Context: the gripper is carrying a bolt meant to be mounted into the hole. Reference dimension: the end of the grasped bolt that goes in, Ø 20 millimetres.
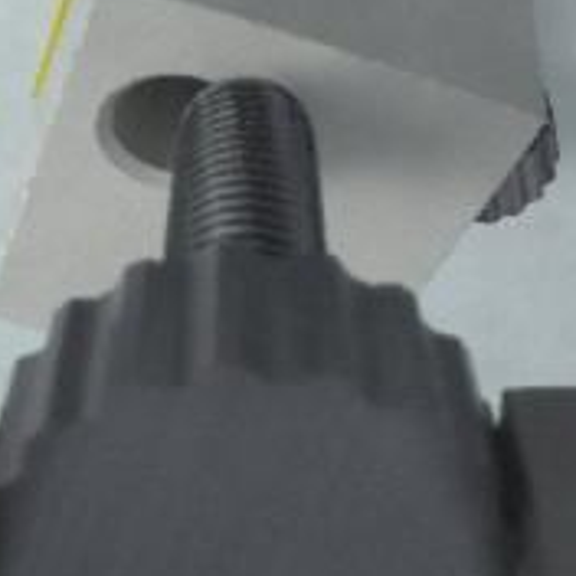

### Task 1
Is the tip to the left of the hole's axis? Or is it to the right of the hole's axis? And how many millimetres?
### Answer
10 mm right
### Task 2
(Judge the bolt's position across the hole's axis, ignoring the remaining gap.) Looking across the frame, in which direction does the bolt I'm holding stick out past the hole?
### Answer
To the right.
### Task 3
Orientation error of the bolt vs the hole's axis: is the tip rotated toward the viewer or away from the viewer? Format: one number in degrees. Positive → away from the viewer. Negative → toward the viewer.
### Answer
20
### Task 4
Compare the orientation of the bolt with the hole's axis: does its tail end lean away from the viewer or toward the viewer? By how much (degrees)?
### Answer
20° toward
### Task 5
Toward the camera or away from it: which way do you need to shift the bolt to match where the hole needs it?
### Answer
Away
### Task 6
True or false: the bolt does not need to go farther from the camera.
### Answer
False
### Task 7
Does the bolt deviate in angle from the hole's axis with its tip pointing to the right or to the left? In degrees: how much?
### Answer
2° left
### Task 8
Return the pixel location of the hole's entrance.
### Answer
(178, 135)
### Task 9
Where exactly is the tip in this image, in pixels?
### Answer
(245, 137)
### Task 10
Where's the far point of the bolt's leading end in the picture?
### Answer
(238, 194)
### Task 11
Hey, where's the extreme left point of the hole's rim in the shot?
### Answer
(108, 126)
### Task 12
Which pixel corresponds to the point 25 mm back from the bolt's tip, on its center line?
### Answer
(245, 222)
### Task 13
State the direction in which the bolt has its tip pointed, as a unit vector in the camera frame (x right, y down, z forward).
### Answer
[0.00, -0.48, 0.88]
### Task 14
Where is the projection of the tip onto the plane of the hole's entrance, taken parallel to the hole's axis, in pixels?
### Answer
(247, 121)
